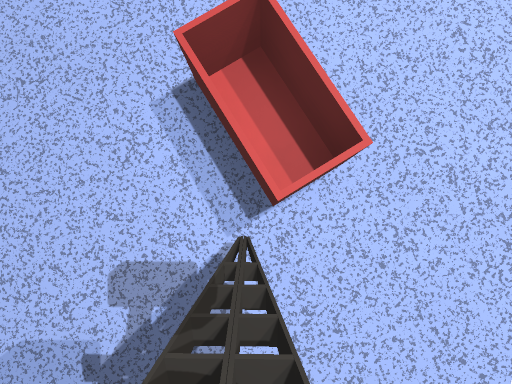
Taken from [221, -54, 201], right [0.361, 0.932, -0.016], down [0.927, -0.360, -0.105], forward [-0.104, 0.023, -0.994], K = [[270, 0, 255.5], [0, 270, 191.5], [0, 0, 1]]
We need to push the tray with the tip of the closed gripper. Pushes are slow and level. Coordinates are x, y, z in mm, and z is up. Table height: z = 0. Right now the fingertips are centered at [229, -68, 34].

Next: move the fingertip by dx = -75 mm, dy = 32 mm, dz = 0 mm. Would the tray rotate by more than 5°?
No.

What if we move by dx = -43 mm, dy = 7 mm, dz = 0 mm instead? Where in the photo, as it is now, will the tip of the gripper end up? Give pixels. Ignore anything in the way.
[229, 171]

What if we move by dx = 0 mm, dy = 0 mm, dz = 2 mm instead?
[243, 241]

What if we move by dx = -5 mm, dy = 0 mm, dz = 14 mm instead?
[239, 233]

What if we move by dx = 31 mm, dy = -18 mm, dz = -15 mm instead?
[236, 293]
